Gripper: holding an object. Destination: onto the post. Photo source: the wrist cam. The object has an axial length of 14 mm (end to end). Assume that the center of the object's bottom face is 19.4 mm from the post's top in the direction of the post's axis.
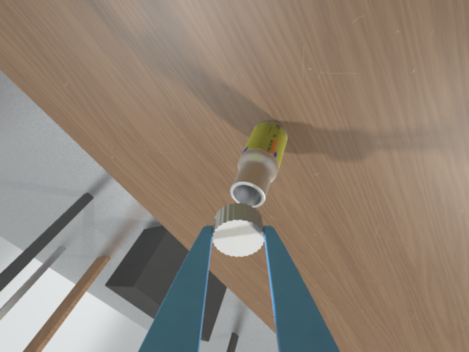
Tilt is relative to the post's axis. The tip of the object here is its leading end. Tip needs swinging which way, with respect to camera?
Toward the camera.

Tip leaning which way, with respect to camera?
Away from the camera.

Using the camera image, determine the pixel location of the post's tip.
(247, 195)

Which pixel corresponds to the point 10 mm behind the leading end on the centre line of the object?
(238, 234)

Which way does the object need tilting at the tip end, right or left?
Right

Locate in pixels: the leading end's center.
(238, 221)

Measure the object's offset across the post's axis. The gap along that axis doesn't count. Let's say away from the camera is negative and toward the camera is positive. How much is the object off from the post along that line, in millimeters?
-2.1 mm

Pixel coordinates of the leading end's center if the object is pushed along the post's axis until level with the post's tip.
(247, 198)

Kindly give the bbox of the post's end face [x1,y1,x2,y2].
[230, 182, 264, 207]

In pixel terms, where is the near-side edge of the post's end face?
(251, 184)

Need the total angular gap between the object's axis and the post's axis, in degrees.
20.2 degrees
